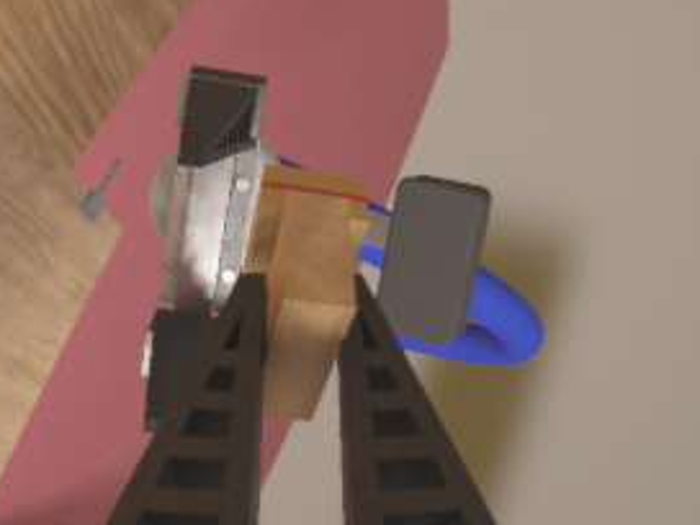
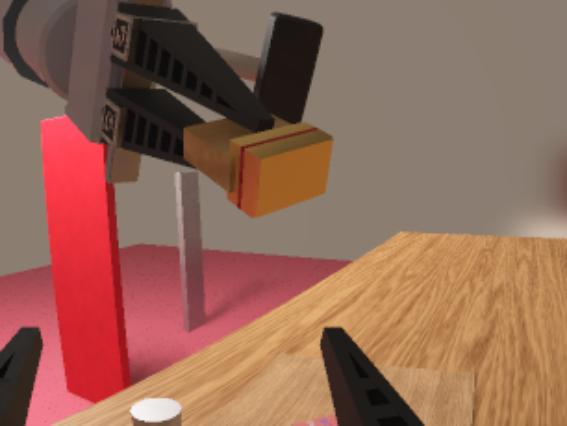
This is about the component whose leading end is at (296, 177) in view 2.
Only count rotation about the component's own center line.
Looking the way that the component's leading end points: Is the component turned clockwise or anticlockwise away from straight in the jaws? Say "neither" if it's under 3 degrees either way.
Clockwise
